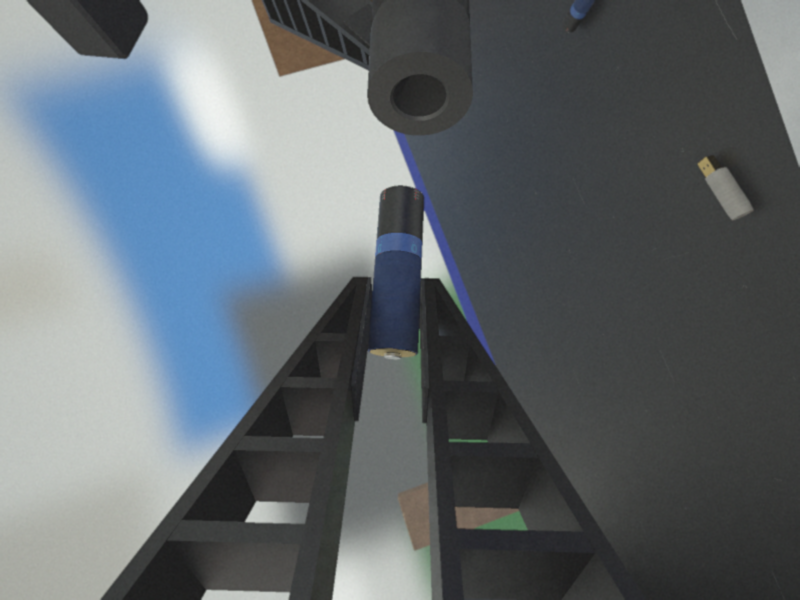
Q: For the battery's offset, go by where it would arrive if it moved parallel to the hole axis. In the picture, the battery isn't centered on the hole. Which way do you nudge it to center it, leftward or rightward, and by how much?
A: Rightward, 5 mm
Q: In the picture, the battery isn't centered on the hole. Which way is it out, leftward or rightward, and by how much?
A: Leftward, 5 mm
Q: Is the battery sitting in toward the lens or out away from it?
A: out
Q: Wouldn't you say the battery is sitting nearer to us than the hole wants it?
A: No
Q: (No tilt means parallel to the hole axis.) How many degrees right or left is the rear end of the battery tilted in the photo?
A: 2° left.
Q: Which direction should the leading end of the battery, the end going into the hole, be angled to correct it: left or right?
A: left
